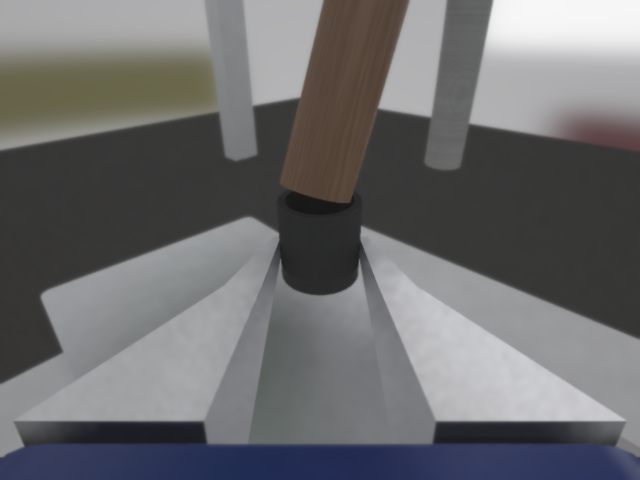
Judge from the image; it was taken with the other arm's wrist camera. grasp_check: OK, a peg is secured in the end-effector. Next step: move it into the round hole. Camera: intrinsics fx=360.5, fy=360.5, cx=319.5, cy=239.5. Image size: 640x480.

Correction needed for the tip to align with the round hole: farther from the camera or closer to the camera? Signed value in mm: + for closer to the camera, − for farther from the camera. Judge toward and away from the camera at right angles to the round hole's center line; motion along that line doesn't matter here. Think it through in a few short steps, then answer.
Tip at (315, 191), round hole at (319, 199)
Gap along the axis ≈ 5.1 mm
Pushed straight in, it lands at (315, 203)
Its miss has a component of 4.7 px closer to the camera
Scale that way ≈ 1.07 px/mm
Offset = 4.7 / 1.07 = 4.4 mm
Answer: -4.4
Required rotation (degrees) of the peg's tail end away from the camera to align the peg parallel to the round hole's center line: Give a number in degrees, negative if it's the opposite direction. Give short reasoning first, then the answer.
If it were straight, the peg would be seen about 67° from end-on
It's seen about 81° from end-on
Its tail end leans 81 - 67 = 14° farther from the camera, so its tip points closer to the camera
Answer: -14
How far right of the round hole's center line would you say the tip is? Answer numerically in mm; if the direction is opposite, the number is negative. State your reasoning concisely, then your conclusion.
Tip at (315, 191), round hole at (319, 199)
Gap along the axis ≈ 5.1 mm
Pushed straight in, it lands at (315, 203)
Its miss has a component of 4.0 px left
Scale that way ≈ 2.55 px/mm
Offset = 4.0 / 2.55 = 1.6 mm
Answer: -1.6
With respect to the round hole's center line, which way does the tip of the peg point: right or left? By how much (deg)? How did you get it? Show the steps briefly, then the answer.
Tip at (315, 191)
50 mm back along its center line: (353, 51)
If it were straight, that would be at (313, 41)
The difference has a component of 41.3 px right
At about 3.07 px/mm, that's 41.3 / 3.07 = 13.5 mm
Its tail end leans asin(13.5 / 50) = 16° that way, so its tip points left
Answer: Left, 16 degrees
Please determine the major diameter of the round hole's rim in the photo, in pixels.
70 px
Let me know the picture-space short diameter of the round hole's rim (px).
29 px
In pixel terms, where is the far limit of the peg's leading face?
(313, 185)
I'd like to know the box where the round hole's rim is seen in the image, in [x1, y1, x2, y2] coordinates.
[284, 185, 354, 214]
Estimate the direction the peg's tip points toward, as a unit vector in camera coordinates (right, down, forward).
[-0.26, 0.93, 0.27]
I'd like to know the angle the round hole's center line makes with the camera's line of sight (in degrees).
66 degrees
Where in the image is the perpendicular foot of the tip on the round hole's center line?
(319, 187)
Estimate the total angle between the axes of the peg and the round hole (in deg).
21 degrees
